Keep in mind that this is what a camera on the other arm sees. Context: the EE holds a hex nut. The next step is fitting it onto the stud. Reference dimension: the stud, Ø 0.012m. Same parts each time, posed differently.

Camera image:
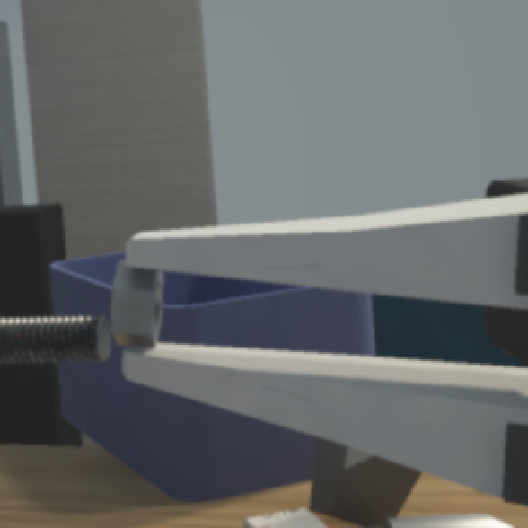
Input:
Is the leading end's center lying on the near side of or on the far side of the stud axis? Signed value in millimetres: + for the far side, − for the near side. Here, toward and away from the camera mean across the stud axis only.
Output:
-1.6
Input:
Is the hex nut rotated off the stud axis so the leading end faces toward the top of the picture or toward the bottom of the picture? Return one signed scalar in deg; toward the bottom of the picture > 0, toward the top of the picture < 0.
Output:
-5

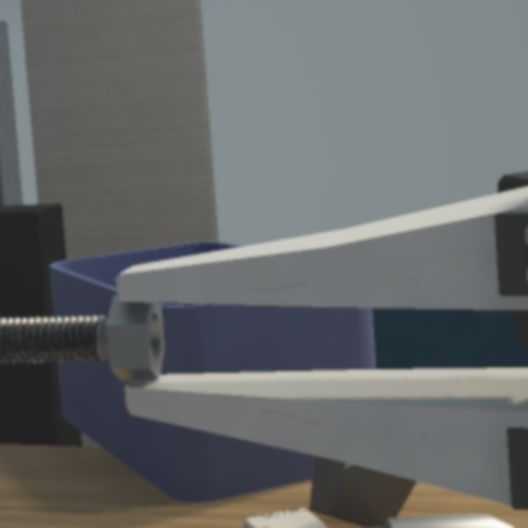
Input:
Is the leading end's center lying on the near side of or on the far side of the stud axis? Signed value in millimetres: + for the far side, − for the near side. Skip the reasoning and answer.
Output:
0.0
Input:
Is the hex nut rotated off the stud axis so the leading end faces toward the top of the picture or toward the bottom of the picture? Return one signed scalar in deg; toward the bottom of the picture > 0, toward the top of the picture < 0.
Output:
0

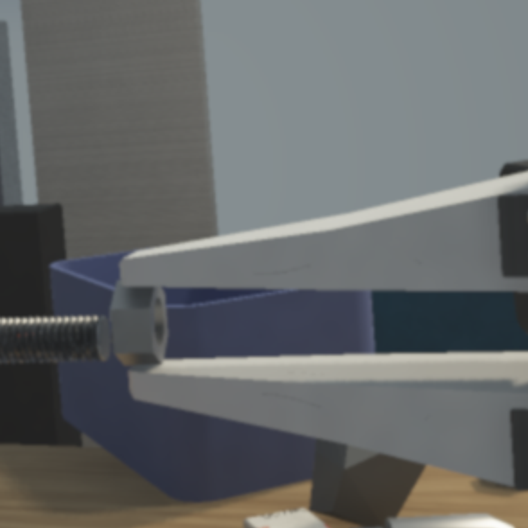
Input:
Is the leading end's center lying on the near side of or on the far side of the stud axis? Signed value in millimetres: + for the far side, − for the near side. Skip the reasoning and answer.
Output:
0.4
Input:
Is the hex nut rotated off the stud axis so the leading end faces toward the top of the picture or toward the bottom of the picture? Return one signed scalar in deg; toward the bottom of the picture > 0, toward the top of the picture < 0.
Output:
0

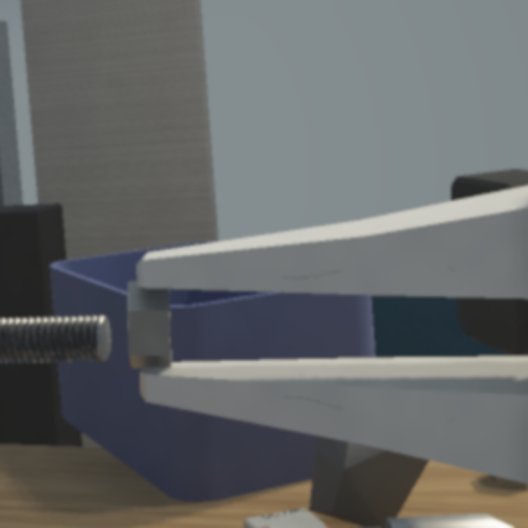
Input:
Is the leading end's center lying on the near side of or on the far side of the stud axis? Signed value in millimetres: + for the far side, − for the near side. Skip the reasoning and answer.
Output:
-2.3
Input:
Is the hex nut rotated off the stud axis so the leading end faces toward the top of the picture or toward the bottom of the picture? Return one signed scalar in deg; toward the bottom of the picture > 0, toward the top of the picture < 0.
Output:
-1

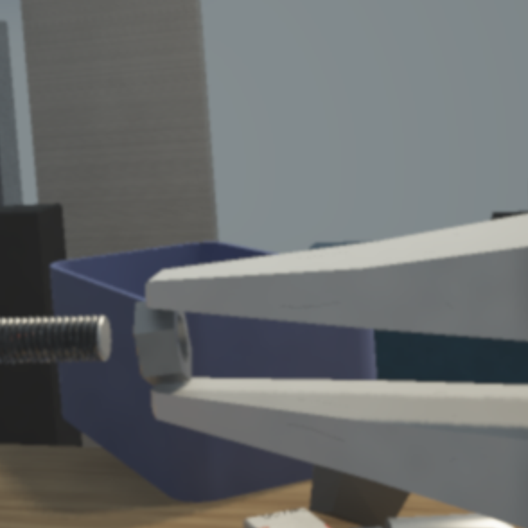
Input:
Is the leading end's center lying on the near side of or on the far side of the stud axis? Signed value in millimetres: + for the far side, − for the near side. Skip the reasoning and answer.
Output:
1.1
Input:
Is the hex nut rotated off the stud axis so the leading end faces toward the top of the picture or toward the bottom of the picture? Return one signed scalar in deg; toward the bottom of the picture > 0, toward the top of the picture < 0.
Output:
6
